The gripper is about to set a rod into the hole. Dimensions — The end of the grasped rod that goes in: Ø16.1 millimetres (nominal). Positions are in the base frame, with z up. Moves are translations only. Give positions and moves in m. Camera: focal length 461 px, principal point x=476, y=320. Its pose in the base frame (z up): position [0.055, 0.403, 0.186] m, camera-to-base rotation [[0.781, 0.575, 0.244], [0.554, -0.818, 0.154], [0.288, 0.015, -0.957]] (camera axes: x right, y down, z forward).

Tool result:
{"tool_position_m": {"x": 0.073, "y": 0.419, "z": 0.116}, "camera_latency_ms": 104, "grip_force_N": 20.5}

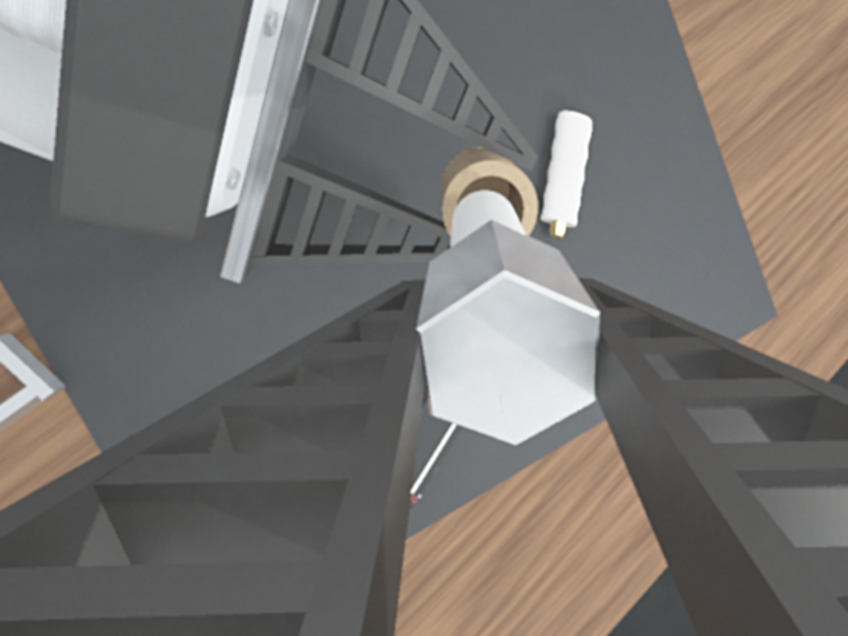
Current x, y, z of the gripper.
{"x": 0.073, "y": 0.419, "z": 0.116}
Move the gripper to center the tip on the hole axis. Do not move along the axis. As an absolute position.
{"x": 0.073, "y": 0.422, "z": 0.117}
